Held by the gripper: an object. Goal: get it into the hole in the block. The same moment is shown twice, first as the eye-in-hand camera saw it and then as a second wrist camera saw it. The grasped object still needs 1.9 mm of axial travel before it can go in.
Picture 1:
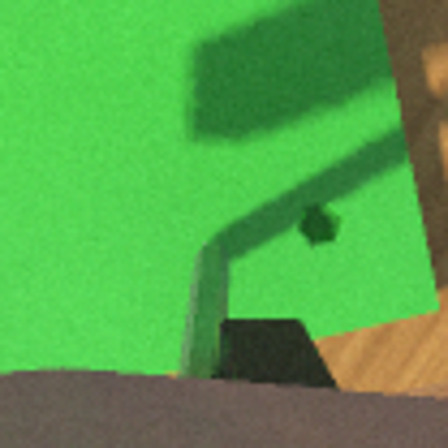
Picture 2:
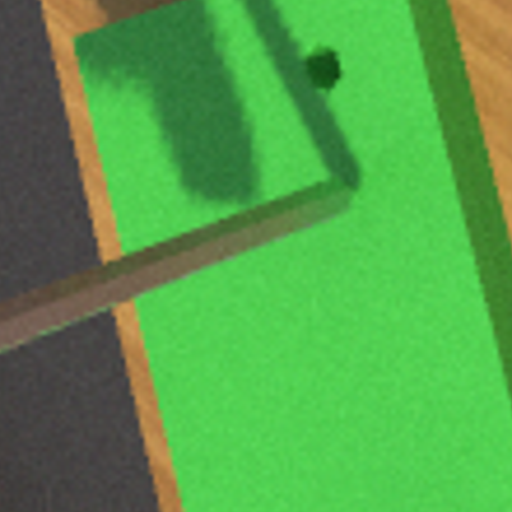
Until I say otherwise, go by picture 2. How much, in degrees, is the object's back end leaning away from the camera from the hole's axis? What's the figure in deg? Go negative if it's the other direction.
4
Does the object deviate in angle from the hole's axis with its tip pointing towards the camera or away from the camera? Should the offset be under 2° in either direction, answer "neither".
Towards
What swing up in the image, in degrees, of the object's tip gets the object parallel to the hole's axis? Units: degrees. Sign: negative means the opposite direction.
-2
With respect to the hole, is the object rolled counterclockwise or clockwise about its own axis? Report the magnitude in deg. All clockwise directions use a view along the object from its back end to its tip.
Unclear from this view: somewhere between 29° clockwise and 0°. I'd look again from closer, or from another side.
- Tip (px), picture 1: (212,257)
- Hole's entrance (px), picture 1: (321,224)
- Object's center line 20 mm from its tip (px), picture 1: (208,302)
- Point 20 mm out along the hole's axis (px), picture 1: (341,277)
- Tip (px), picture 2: (340,195)
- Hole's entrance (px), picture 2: (320,67)
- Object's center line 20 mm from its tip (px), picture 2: (170,260)
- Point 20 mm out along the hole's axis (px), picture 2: (160,106)
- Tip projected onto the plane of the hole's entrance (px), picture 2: (353,190)
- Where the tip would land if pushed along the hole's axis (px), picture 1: (212,252)
